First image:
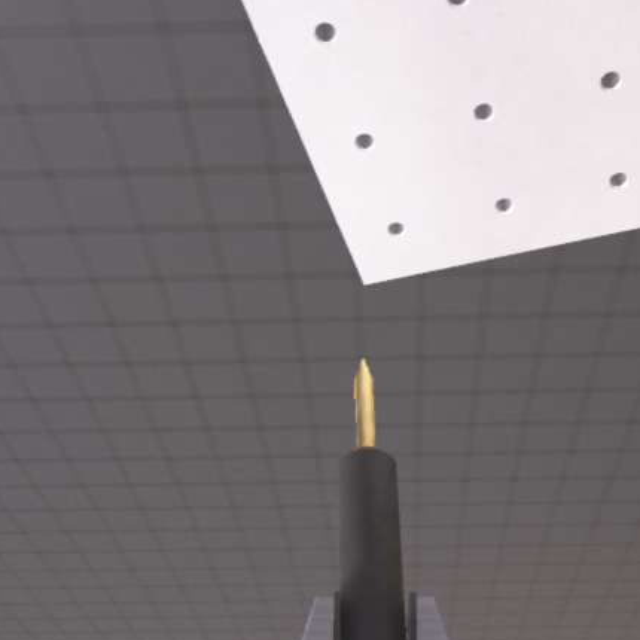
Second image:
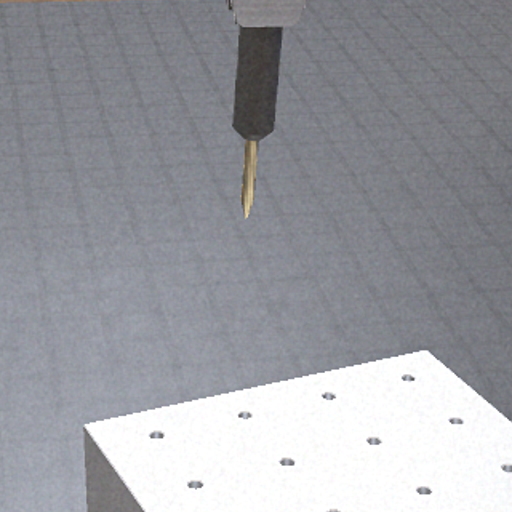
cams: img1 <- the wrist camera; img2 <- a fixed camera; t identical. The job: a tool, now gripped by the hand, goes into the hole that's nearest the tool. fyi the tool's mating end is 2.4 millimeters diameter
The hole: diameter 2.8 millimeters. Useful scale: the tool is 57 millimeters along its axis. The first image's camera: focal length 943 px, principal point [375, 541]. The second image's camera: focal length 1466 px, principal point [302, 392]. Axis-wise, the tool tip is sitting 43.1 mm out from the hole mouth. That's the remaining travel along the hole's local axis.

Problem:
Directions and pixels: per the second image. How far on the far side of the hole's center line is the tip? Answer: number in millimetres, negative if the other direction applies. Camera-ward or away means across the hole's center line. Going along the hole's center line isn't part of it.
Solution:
0.0

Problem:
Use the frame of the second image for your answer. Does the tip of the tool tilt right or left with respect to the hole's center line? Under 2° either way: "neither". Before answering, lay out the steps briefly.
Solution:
Tip at [245, 218]
30 mm back along its center line: [258, 64]
If it were straight, that would be at [248, 62]
The difference has a component of 9.4 px right
At about 5.63 px/mm, that's 9.4 / 5.63 = 1.7 mm
Its tail end leans asin(1.7 / 30) = 3° that way, so its tip points left
Final answer: left

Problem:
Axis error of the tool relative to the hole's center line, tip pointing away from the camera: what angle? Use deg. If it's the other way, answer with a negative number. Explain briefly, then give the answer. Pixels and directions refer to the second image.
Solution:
Tip at [245, 218]
30 mm back along its center line: [258, 64]
If it were straight, that would be at [248, 62]
The difference has a component of 1.4 px towards the camera
At about 1.72 px/mm, that's 1.4 / 1.72 = 0.8 mm
Its tail end leans asin(0.8 / 30) = 2° that way, so its tip points away from the camera
Final answer: 2

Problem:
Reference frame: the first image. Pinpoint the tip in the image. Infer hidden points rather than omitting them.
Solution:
[362, 359]

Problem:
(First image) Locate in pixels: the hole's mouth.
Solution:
[364, 142]

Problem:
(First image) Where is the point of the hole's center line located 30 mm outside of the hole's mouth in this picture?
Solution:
[363, 285]

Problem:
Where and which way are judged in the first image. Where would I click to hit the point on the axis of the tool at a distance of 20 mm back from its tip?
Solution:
[367, 478]

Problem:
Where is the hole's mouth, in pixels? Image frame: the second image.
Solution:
[245, 414]

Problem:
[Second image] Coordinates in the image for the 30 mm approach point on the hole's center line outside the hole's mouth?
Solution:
[247, 281]

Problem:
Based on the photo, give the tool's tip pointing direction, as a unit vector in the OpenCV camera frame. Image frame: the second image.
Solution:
[-0.09, 0.85, 0.52]

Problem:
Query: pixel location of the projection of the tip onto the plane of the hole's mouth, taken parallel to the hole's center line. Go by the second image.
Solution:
[242, 414]

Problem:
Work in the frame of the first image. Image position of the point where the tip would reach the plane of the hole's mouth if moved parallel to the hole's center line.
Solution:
[364, 145]

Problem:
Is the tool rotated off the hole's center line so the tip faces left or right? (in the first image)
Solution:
left

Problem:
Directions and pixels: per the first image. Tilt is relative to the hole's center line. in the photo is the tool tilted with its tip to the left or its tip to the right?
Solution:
left
